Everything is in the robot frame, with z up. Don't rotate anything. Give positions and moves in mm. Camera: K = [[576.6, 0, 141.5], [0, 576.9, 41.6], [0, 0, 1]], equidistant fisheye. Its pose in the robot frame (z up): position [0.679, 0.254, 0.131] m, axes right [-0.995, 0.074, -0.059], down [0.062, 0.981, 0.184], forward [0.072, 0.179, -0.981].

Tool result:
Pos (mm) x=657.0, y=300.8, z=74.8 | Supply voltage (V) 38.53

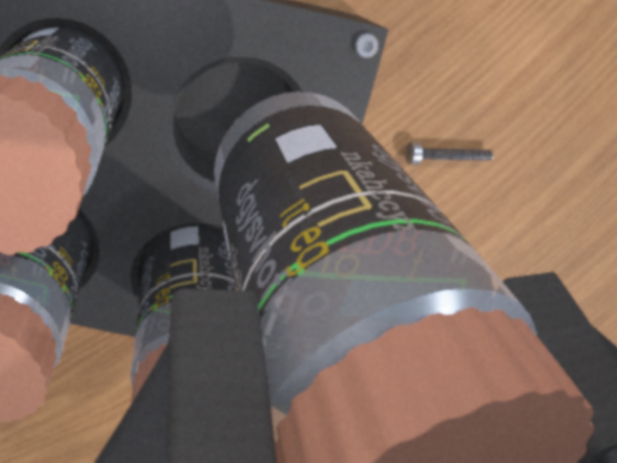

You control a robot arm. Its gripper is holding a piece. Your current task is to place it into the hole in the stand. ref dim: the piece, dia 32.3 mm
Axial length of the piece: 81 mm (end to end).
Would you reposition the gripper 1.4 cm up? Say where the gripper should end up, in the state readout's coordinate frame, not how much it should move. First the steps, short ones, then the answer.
Now at x=657.0, y=300.8, z=74.8
Move by x=0.0, y=0.0, z=14.0
x: 657.0 + 0.0 = 657.0
y: 300.8 + 0.0 = 300.8
z: 74.8 + 14.0 = 88.8
Answer: x=657.0, y=300.8, z=88.8
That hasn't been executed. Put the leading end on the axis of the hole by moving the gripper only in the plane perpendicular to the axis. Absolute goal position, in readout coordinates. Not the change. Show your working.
Now at x=657.0, y=300.8, z=74.8
Move by x=7.5, y=3.7, z=0.0
x: 657.0 + 7.5 = 664.5
y: 300.8 + 3.7 = 304.5
z: 74.8 + 0.0 = 74.8
Answer: x=664.5, y=304.5, z=74.8
